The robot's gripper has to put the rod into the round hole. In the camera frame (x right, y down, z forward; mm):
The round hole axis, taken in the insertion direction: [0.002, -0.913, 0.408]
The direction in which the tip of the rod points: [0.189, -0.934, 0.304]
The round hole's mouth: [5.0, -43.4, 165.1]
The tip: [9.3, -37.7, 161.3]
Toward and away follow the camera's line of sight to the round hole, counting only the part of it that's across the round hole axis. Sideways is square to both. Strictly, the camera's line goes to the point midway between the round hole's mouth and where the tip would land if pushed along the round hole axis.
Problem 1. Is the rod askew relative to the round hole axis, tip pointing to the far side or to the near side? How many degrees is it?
5.5° to the near side

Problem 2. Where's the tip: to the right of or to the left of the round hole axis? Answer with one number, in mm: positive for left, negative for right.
-4.3

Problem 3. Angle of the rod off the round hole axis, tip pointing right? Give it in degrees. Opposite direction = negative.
11.1

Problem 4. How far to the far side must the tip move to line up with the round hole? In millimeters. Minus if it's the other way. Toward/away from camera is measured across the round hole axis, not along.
0.9
